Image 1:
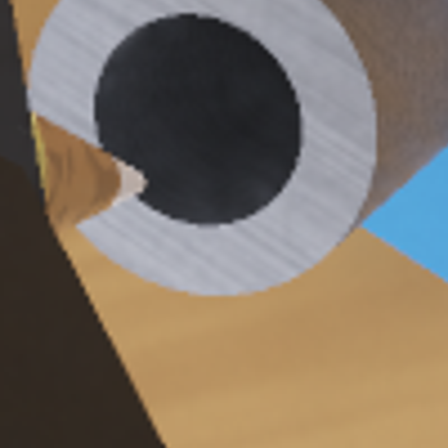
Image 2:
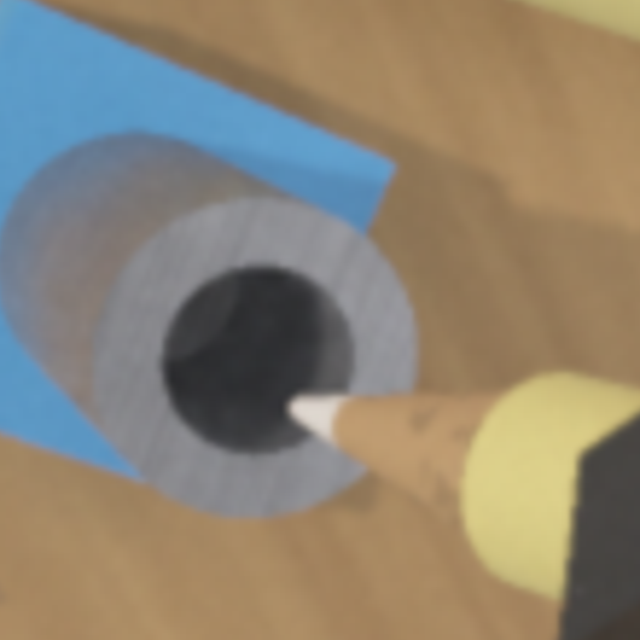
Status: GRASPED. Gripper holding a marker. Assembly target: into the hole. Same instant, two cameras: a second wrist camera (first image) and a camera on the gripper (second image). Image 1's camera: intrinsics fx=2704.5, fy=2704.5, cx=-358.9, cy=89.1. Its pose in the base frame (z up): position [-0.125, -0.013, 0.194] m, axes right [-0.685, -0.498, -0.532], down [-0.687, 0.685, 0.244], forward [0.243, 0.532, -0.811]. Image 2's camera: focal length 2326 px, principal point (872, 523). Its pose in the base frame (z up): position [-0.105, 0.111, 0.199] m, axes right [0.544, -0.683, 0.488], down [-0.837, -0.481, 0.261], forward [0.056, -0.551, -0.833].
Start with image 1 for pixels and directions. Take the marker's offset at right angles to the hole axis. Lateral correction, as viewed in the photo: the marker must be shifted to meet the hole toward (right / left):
Left
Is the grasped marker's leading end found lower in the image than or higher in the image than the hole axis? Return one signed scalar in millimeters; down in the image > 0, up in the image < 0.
1
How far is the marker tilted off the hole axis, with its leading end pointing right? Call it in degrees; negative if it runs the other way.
2
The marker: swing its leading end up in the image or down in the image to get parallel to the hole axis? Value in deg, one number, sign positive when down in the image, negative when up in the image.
-16
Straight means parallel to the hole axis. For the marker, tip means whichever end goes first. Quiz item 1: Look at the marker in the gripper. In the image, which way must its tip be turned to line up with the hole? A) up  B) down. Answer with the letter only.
A
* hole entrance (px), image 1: (196, 120)
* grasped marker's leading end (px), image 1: (134, 182)
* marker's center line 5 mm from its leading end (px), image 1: (99, 181)
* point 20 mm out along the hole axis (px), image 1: (61, 213)
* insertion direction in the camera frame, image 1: [0.53, -0.24, 0.81]
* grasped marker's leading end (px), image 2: (299, 408)
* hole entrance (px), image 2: (260, 360)
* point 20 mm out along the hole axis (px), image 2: (348, 427)
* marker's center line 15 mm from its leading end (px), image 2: (437, 448)
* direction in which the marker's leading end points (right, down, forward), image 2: [-0.71, -0.19, 0.67]
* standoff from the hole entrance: 11 mm
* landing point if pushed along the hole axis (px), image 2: (252, 371)
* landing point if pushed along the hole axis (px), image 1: (206, 131)
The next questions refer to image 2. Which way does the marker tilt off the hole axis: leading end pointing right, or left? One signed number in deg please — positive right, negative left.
-16
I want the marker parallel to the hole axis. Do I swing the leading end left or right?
right
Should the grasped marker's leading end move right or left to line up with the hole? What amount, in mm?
1 mm right
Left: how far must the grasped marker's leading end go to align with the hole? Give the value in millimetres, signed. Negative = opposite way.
-1
